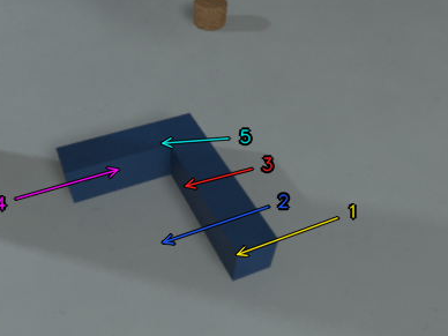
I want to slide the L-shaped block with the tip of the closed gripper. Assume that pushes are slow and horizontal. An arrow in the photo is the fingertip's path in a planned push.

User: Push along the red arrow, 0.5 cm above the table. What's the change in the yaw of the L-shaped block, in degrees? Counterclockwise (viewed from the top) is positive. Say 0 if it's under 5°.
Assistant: 0
